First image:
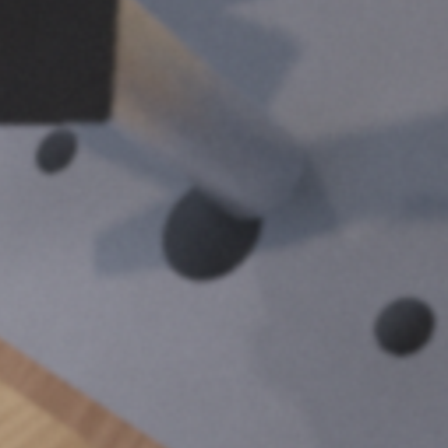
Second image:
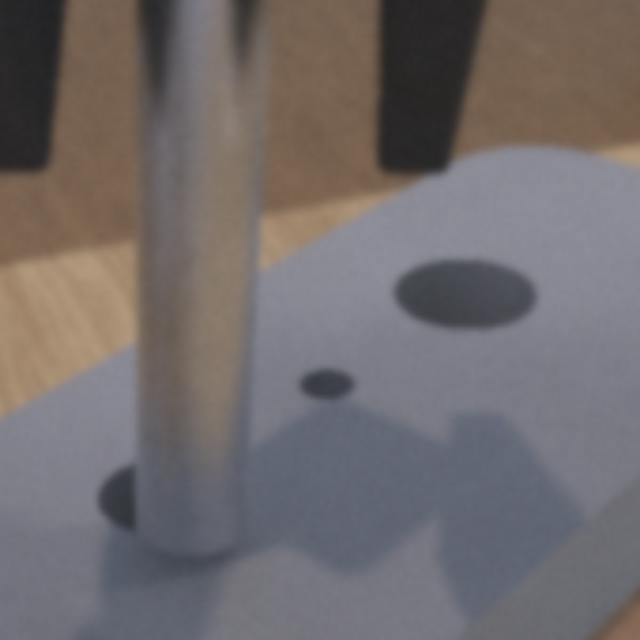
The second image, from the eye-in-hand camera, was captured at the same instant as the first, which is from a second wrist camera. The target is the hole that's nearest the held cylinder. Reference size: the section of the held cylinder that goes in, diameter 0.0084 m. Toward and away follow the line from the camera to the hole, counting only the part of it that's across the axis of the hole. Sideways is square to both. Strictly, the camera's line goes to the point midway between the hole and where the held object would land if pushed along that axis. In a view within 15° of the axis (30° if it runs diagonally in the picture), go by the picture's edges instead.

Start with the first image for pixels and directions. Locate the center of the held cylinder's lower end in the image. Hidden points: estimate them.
[259, 173]
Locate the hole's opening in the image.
[211, 229]
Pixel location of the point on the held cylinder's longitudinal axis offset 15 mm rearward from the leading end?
[157, 92]
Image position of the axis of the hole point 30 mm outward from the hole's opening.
[10, 76]
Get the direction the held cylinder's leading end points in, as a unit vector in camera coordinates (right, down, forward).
[0.65, 0.34, 0.68]
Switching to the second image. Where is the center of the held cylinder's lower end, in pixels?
[191, 523]
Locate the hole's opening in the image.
[159, 494]
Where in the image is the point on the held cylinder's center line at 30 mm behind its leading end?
[199, 138]
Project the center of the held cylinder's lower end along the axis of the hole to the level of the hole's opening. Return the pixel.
[192, 539]
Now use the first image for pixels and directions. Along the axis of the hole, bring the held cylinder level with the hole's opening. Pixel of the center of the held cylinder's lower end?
[267, 180]
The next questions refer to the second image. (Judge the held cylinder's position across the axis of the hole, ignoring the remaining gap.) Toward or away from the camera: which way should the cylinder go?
Away from the camera
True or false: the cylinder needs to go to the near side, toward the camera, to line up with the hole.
False
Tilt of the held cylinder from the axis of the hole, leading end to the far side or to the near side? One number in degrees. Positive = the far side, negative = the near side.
-4
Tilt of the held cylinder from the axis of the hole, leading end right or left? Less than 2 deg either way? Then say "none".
left
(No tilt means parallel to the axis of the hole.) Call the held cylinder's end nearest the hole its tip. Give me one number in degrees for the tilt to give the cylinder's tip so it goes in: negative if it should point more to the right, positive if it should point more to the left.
-4°
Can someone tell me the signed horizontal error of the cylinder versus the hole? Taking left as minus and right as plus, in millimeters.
+2.2 mm
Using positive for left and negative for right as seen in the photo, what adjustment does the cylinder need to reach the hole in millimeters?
+2.2 mm
